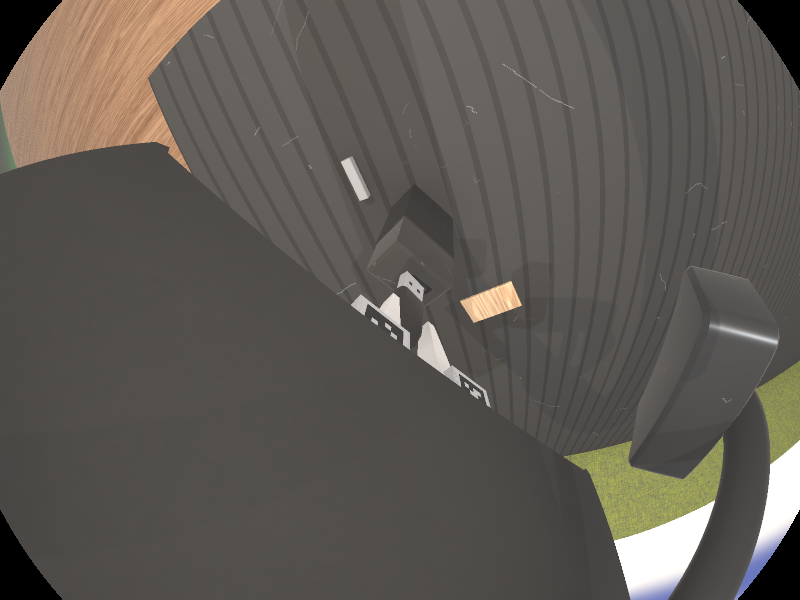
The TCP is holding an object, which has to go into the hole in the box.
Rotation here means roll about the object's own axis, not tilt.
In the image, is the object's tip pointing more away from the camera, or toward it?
away

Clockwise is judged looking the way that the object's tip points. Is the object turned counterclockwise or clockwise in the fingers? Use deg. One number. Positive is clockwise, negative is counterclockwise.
8
